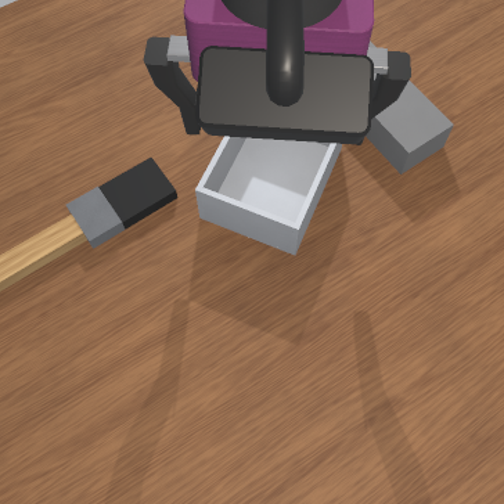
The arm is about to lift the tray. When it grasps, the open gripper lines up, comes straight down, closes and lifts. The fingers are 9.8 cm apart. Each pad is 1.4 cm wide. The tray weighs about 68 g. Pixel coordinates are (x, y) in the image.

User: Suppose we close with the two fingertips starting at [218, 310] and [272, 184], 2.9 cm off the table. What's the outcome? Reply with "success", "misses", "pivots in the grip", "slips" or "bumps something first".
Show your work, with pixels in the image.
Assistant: Way in: clear.
The fingers overlap it by 1.4 cm from their tips.
Width at the pads: 0.3 cm
Once gripped, the pads press on it head-on.
Weight: about 68 g
Center of mass: [273, 171], 4.7 cm horizontally from the middle of where it's gripped
The pads can hold that.
Answer: success
